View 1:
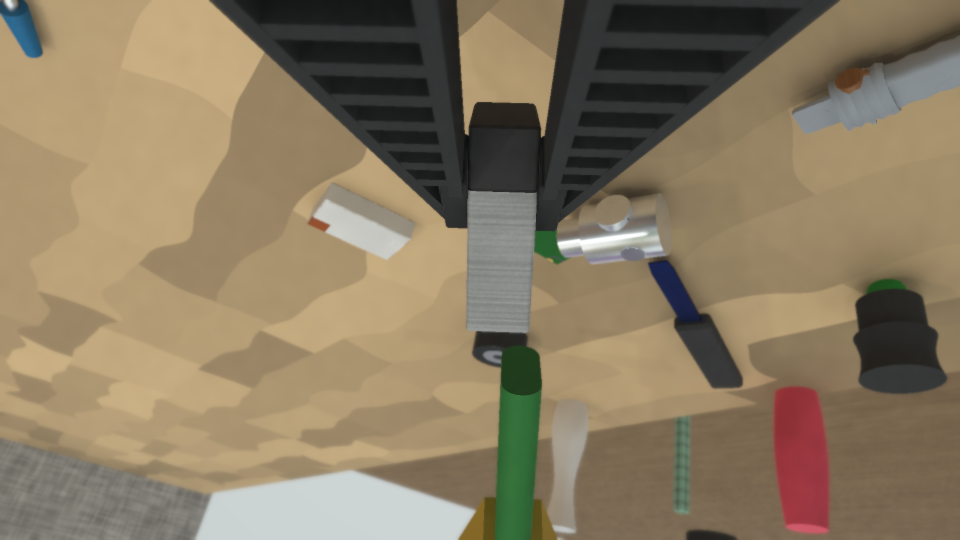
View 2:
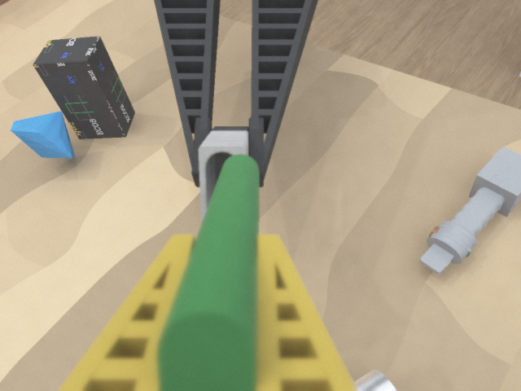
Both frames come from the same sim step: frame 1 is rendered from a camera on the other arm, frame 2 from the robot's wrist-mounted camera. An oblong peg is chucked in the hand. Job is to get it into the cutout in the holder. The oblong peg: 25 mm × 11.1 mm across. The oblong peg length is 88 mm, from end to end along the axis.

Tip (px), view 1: (521, 368)
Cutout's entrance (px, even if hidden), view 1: (498, 304)
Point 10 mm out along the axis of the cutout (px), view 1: (497, 335)
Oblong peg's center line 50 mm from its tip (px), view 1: (513, 503)
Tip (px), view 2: (240, 194)
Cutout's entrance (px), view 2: (223, 188)
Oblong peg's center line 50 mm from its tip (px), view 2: (230, 265)
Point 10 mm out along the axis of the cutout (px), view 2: (220, 197)
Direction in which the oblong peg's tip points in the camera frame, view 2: [0.00, -0.28, 0.96]
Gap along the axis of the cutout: 18.4 mm
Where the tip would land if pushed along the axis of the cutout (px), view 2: (243, 179)
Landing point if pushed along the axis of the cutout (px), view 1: (524, 311)

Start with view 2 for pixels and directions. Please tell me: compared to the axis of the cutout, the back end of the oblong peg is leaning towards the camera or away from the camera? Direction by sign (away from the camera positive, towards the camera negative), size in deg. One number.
0

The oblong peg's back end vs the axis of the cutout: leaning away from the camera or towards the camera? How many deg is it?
0 deg

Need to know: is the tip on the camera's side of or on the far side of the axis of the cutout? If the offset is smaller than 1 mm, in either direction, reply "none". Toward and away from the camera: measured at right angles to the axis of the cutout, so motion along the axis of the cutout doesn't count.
Camera's side

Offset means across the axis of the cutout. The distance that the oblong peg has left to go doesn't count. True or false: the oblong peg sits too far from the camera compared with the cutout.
False

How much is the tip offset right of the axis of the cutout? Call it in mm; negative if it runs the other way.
6.0

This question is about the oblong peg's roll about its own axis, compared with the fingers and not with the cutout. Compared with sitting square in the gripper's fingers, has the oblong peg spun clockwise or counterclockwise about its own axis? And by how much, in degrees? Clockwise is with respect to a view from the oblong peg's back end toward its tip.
0 deg

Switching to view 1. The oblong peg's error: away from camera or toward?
Toward the camera.

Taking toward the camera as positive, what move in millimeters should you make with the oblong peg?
-3.2 mm
